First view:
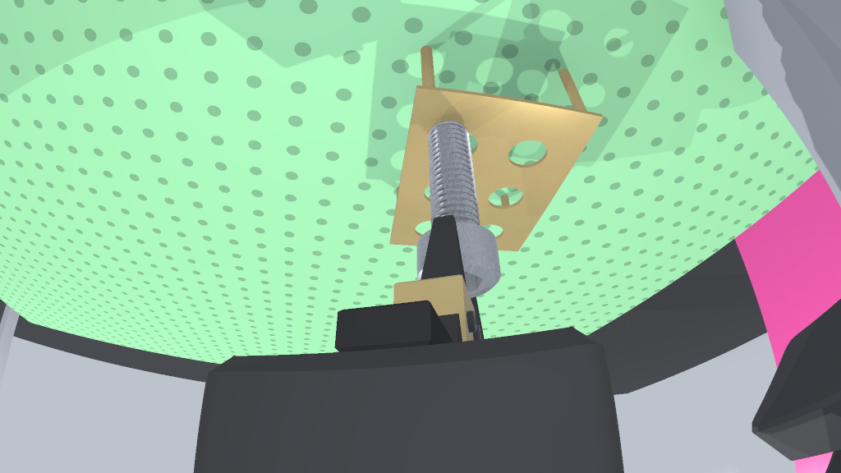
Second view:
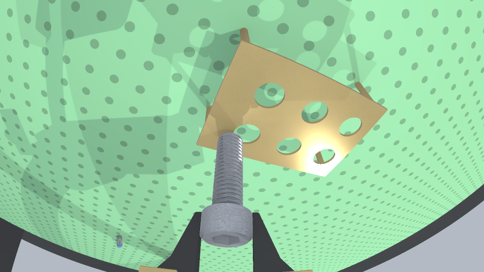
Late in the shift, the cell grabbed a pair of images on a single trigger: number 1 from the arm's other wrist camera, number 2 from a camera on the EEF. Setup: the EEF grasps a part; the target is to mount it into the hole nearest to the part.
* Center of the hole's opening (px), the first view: (456, 146)
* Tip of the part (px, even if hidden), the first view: (448, 135)
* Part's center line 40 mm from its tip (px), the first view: (454, 217)
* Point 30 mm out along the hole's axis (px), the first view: (463, 204)
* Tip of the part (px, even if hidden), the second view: (230, 140)
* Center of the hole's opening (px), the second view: (246, 134)
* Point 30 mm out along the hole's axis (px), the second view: (249, 172)
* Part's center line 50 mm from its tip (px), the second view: (227, 212)
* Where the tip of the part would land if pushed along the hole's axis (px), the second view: (230, 136)
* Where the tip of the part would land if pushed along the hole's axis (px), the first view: (447, 128)

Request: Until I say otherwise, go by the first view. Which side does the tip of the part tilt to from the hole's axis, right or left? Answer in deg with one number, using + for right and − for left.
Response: 1

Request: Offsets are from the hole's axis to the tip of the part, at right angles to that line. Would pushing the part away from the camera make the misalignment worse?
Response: No

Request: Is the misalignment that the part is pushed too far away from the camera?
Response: No

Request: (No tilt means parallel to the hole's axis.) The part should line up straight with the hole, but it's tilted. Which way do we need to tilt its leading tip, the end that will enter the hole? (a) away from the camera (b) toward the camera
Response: b
